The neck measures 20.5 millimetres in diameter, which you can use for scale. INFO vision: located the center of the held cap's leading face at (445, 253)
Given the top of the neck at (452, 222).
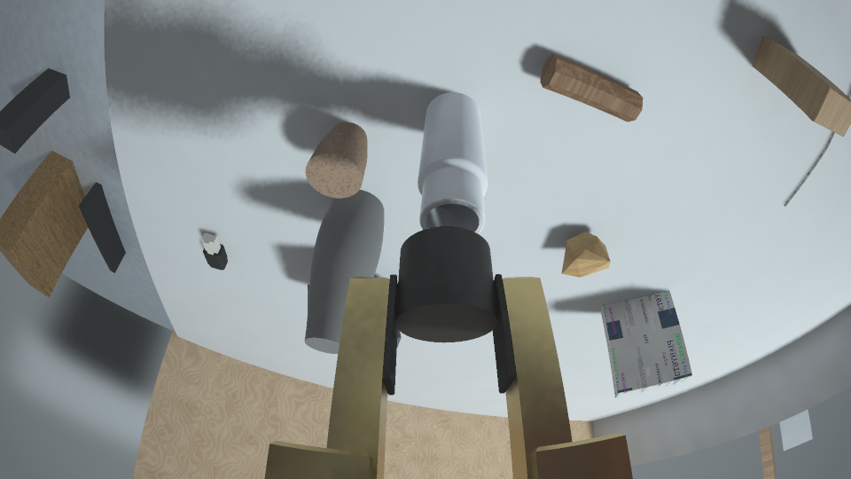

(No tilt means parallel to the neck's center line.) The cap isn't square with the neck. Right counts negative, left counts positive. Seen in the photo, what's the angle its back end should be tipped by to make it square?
3°
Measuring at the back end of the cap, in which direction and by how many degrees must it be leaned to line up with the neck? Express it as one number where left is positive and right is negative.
+3°
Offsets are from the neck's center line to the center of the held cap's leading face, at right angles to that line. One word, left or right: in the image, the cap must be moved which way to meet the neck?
right
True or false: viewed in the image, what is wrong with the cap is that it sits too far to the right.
False
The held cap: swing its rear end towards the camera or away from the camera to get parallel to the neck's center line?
Towards
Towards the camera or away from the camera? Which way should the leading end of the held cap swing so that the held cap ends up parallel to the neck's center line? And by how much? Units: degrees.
Away, 2°
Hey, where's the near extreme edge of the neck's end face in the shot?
(453, 200)
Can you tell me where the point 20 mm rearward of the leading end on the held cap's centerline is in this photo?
(446, 317)
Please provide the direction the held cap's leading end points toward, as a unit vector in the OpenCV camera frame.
[0.02, -0.80, 0.60]
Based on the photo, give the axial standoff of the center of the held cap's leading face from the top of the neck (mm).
12 mm
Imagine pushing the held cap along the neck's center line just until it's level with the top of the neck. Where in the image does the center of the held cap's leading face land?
(446, 223)
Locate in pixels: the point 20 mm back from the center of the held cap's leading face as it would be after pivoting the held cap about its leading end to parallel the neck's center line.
(442, 316)
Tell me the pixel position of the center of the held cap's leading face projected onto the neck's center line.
(451, 253)
